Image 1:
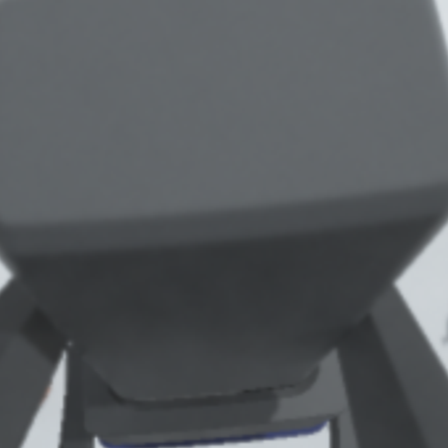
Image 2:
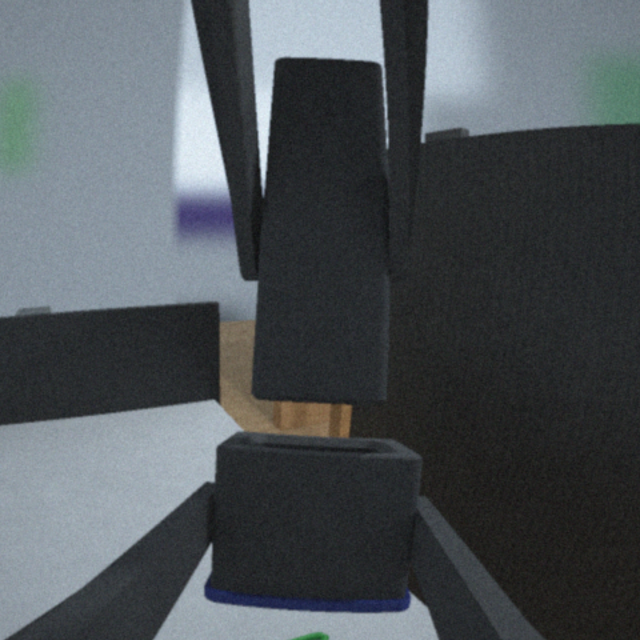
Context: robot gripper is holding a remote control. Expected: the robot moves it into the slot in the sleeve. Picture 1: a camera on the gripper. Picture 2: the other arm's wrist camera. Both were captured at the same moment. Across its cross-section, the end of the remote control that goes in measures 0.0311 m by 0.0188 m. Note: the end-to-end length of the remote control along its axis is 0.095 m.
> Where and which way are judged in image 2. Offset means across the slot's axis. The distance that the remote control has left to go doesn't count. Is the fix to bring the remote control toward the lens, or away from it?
Away from the lens, 1.9 mm.

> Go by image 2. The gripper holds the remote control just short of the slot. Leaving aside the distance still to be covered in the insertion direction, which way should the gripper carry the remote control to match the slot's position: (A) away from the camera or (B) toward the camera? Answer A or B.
A

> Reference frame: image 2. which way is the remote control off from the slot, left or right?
left

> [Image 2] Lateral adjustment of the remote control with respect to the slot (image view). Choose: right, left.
Right

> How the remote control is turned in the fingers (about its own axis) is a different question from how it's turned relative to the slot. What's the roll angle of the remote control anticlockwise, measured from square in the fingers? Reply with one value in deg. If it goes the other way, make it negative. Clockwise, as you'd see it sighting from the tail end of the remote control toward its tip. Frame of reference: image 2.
10
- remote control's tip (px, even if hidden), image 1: (207, 338)
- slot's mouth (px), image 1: (210, 336)
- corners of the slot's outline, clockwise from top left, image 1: (113, 288), (297, 271), (311, 383), (119, 401)
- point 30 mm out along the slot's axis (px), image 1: (214, 303)
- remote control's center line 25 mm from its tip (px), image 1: (209, 309)
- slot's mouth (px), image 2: (318, 443)
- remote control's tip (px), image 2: (317, 402)
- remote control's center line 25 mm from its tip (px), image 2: (322, 300)
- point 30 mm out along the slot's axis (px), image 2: (325, 323)
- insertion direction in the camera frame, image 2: [-0.06, 0.99, -0.11]
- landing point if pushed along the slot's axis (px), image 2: (314, 444)
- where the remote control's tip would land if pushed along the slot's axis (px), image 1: (206, 347)
